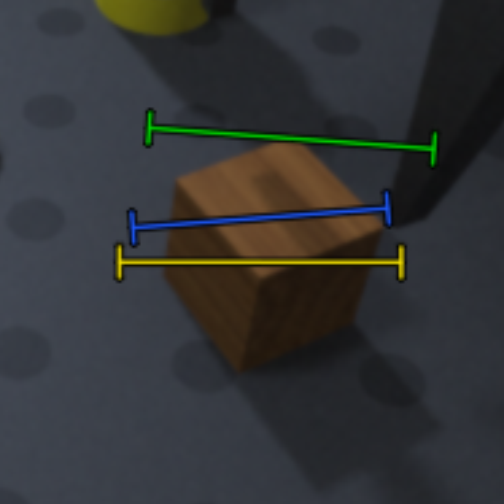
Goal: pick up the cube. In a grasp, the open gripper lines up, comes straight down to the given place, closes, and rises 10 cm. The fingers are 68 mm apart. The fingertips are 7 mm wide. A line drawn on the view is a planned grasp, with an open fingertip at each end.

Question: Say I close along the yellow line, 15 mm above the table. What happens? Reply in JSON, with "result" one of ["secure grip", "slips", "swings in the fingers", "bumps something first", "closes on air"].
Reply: {"result": "secure grip"}
